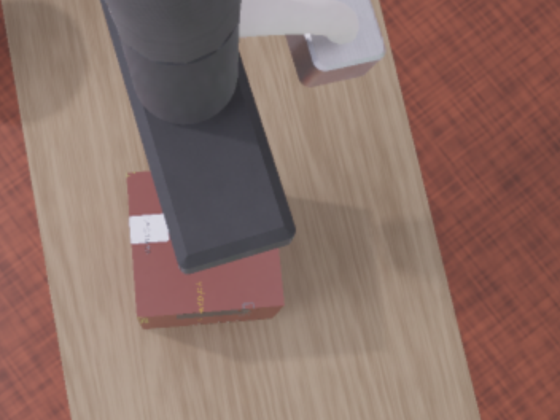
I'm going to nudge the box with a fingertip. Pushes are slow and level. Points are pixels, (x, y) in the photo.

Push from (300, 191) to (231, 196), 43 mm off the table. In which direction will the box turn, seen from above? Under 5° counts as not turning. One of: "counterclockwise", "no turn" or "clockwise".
counterclockwise

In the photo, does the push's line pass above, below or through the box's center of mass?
Above it

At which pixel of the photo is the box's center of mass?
(203, 249)

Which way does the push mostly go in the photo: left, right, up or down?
left
